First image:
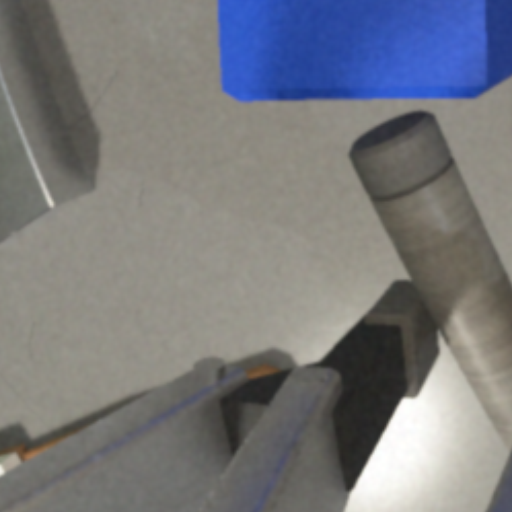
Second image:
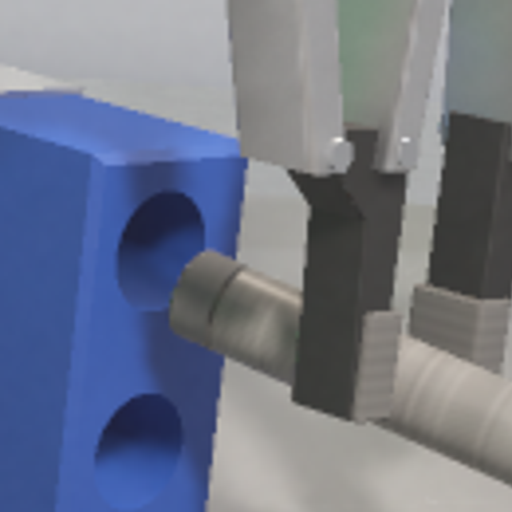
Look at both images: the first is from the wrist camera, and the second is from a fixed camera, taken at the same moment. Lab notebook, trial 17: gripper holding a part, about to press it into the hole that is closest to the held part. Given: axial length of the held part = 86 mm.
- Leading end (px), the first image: (388, 129)
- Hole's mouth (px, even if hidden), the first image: (376, 86)
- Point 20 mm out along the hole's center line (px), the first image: (384, 217)
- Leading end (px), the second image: (188, 290)
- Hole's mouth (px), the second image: (161, 251)
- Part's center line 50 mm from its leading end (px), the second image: (460, 411)
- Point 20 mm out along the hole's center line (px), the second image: (247, 280)
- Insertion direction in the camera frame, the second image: [-0.66, -0.26, 0.71]
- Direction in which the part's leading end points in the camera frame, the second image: [-0.83, -0.40, 0.40]
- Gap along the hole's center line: 7 mm
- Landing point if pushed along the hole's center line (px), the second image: (158, 279)
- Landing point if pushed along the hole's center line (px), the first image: (386, 83)
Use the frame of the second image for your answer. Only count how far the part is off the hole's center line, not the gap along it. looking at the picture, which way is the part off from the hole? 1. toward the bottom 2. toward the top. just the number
1
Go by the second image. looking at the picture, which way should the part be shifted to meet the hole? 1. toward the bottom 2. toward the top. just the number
2
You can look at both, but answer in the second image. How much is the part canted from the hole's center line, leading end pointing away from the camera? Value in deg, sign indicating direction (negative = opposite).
-21
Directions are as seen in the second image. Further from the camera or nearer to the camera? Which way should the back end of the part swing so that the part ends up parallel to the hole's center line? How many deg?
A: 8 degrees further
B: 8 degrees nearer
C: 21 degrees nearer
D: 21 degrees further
C
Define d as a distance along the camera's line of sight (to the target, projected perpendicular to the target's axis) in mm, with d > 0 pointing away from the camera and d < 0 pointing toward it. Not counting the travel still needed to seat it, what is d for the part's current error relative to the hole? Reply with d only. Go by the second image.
1
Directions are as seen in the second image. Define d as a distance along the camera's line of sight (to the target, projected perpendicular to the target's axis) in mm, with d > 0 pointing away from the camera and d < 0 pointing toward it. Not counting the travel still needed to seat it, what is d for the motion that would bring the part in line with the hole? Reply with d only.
-1
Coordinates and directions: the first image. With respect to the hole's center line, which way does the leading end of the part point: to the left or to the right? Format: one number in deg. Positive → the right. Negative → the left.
-21
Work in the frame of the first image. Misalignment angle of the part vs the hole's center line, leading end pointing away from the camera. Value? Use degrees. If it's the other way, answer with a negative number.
-5
